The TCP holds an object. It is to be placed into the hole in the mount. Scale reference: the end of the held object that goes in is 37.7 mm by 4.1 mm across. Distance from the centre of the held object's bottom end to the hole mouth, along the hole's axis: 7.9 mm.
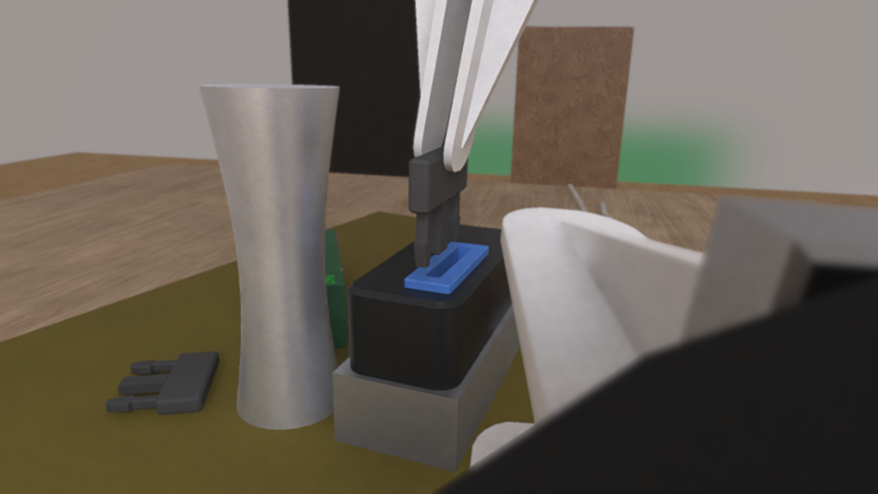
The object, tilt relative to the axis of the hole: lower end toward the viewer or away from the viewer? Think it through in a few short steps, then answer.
Lower end at [438, 251]
30 mm back along its center line: [440, 168]
If it were straight, that would be at [439, 167]
The difference has a component of 0.5 px toward the viewer
At about 0.47 px/mm, that's 0.5 / 0.47 = 1.1 mm
Its top leans asin(1.1 / 30) = 2° that way, so its lower end points away from the viewer
So: Away

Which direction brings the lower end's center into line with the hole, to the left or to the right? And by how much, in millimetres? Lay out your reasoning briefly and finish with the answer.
Lower end at [438, 251], hole at [450, 260]
Gap along the axis ≈ 7.9 mm
Pushed straight in, it lands at [437, 272]
Its miss has a component of 12.2 px to the left
Scale that way ≈ 2.69 px/mm
Offset = 12.2 / 2.69 = 4.5 mm
So: Right, 4.5 mm

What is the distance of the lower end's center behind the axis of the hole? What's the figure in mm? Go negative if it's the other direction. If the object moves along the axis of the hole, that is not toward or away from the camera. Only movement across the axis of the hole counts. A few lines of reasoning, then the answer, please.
Lower end at [438, 251], hole at [450, 260]
Gap along the axis ≈ 7.9 mm
Pushed straight in, it lands at [437, 272]
Its miss has a component of 11.8 px toward the viewer
Scale that way ≈ 0.87 px/mm
Offset = 11.8 / 0.87 = 13.6 mm
So: -13.6

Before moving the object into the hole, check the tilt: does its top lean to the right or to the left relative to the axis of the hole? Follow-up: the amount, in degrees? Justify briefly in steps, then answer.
Lower end at [438, 251]
30 mm back along its center line: [440, 168]
If it were straight, that would be at [439, 167]
The difference has a component of 1.0 px to the right
At about 2.94 px/mm, that's 1.0 / 2.94 = 0.3 mm
Its top leans asin(0.3 / 30) = 1° that way, so its lower end points to the left
So: Right, 1°

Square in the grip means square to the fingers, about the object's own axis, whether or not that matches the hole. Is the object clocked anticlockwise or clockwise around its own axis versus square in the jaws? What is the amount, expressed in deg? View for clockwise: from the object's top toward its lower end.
Anticlockwise, 1°

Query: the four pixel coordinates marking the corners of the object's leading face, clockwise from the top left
[414, 266], [448, 237], [458, 238], [426, 268]

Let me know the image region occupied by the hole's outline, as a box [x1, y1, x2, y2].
[424, 246, 472, 278]

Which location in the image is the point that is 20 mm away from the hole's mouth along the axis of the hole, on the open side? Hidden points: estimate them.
[451, 209]

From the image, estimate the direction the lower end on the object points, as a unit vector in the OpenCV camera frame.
[-0.03, 0.94, 0.33]

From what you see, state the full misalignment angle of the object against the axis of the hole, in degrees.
2°
